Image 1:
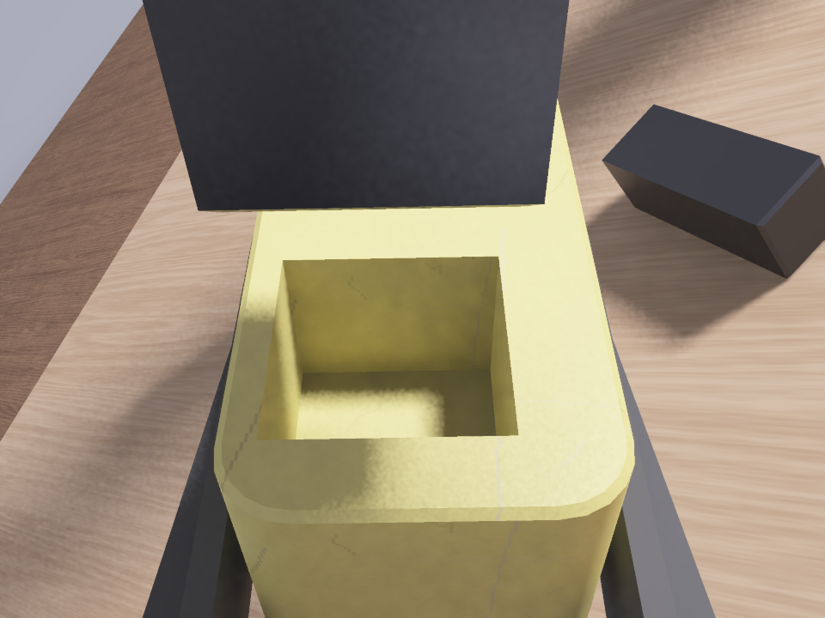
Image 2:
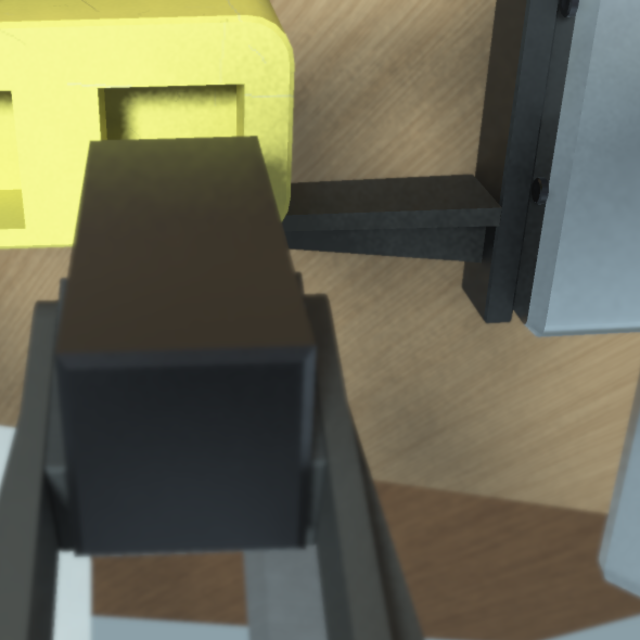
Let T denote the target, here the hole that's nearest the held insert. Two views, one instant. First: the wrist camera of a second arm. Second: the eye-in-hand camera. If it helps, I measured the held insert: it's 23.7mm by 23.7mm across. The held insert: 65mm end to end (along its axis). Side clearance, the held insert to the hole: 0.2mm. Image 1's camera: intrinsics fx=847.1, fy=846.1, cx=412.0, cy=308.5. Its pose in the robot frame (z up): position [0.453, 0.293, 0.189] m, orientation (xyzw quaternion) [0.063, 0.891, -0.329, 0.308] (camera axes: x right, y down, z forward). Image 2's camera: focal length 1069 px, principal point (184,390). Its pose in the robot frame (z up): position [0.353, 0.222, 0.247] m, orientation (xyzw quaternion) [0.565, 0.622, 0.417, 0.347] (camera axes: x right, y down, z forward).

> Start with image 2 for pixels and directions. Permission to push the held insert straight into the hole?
Yes. It's lined up and straight, so slide it straight in.
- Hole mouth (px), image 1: (389,339)
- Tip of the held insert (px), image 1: (375,121)
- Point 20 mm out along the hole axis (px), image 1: (379,182)
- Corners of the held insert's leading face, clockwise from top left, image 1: (255,52), (501,47), (526,206), (218,212)
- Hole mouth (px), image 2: (172,157)
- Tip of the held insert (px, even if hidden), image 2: (175,214)
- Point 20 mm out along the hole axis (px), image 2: (175,199)
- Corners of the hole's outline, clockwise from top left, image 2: (97,87), (244,83), (243,222), (106,226)
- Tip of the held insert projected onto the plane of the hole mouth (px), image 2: (172,157)
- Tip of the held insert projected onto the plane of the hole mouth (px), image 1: (389,339)
